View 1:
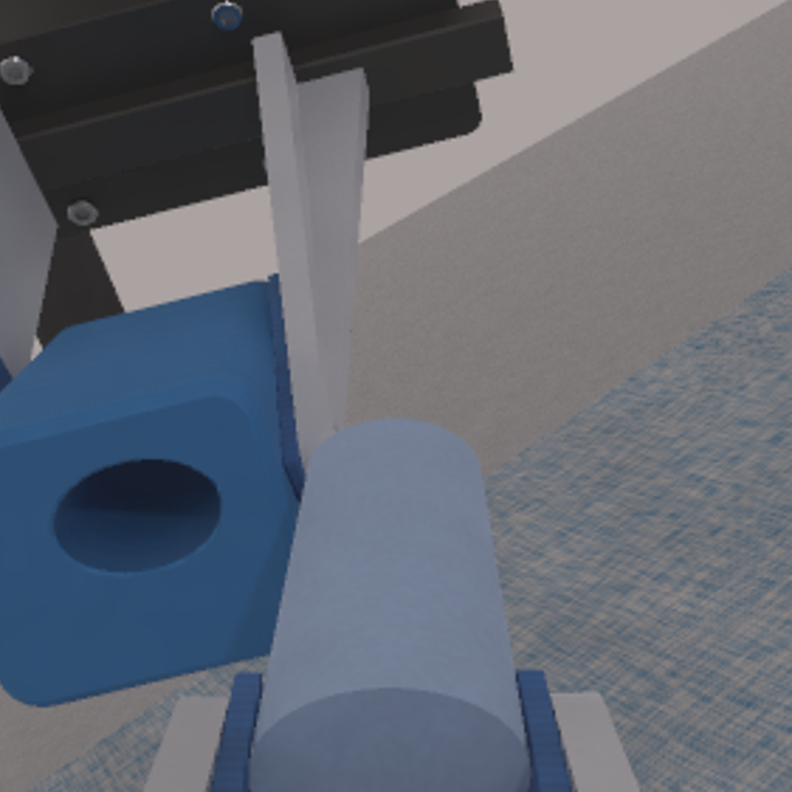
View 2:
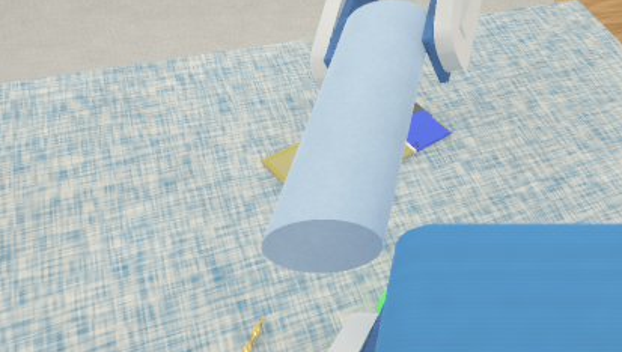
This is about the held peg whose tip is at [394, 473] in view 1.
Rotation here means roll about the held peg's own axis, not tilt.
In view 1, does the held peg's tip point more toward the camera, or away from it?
Away
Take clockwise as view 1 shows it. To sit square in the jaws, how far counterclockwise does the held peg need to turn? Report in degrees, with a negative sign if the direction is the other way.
0.0
